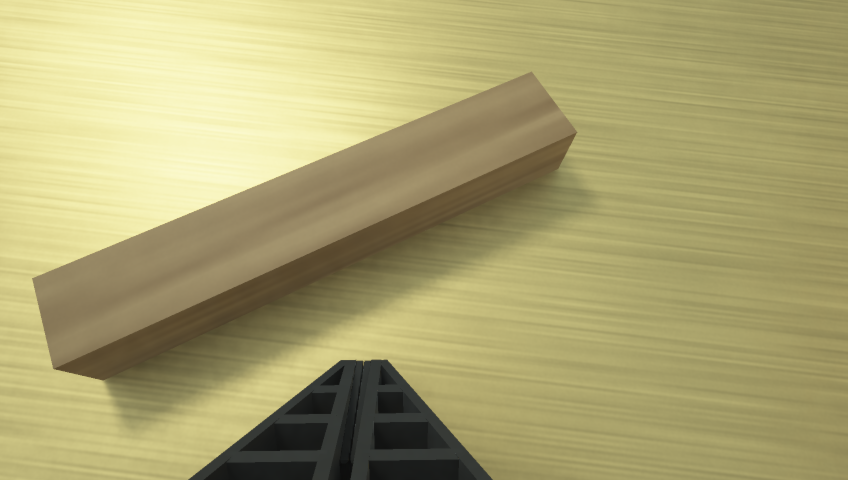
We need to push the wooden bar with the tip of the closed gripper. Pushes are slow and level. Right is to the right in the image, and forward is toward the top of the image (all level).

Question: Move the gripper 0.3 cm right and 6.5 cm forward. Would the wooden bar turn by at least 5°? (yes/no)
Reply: yes

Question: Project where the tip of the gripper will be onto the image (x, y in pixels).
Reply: (386, 124)
